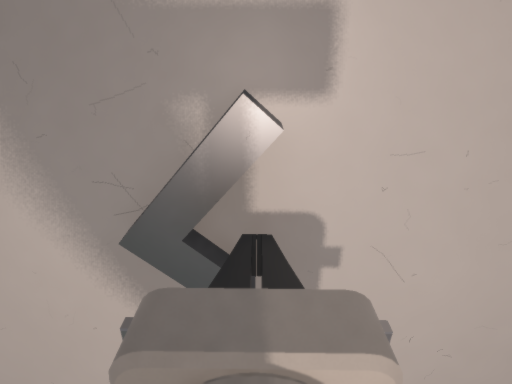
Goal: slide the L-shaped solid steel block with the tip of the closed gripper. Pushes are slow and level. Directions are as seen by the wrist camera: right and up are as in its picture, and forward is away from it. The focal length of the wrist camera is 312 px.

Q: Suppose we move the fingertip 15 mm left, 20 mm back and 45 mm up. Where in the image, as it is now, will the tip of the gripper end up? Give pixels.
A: [224, 152]

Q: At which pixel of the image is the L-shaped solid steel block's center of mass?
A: [201, 216]

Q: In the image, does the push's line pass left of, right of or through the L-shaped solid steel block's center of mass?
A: Right of it

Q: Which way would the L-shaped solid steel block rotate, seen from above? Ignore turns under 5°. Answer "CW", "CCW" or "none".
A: CCW
